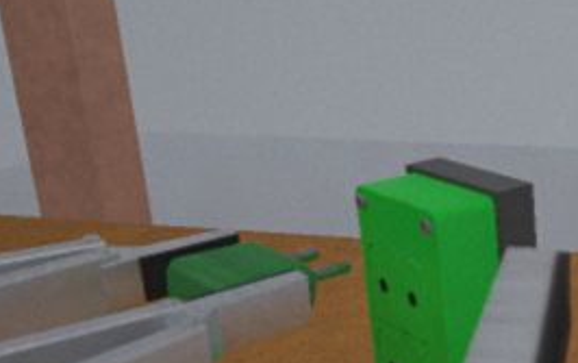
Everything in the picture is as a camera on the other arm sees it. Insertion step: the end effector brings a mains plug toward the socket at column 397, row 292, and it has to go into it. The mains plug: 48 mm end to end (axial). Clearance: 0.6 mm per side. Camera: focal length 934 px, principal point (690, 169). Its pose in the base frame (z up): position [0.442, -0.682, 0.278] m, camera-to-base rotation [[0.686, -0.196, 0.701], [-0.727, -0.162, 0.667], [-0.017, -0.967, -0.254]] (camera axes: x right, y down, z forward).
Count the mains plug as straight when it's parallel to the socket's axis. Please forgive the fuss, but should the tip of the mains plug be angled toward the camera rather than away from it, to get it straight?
Yes

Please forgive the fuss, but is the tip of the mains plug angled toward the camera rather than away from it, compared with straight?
No

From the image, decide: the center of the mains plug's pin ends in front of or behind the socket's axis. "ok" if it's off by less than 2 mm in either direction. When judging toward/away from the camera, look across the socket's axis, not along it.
behind

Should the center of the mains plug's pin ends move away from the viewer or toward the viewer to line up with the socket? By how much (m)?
toward, 0.0214 m

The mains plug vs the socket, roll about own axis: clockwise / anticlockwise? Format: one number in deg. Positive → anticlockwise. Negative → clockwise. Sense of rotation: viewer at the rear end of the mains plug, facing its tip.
-3

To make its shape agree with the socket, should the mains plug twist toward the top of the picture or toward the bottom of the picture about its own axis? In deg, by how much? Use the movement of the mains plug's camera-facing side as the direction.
up, 3°

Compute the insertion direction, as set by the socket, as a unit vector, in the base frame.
[1.00, 0.00, 0.00]

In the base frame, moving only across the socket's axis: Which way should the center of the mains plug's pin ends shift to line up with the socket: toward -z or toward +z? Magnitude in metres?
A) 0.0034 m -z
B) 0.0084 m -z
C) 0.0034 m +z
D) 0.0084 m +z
B

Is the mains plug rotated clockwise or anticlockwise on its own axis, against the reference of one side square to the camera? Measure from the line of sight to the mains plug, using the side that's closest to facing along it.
clockwise

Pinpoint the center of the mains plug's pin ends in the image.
(332, 259)

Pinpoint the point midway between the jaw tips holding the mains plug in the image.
(268, 272)

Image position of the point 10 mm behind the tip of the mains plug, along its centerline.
(306, 266)

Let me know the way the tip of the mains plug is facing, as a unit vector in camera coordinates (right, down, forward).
[0.58, -0.16, 0.80]

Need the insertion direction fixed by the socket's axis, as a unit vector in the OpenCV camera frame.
[0.69, -0.20, 0.70]

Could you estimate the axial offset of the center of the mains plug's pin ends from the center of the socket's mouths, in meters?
0.0095 m

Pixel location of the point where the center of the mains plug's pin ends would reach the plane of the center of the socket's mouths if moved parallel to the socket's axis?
(357, 252)

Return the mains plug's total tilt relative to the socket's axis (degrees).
8°

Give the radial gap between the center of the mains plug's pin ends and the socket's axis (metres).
0.0276 m
